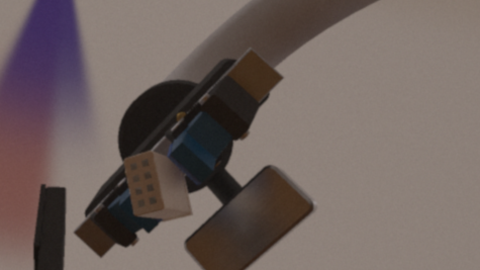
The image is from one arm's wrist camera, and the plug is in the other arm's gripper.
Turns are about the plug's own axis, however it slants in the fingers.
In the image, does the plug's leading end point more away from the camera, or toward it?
Toward
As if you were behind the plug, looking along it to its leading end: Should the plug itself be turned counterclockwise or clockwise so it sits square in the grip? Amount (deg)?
29.3° clockwise
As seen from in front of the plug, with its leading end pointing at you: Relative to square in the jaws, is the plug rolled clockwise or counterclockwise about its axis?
Clockwise
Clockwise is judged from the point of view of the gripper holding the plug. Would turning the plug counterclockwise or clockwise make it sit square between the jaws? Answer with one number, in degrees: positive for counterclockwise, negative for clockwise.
-29.3
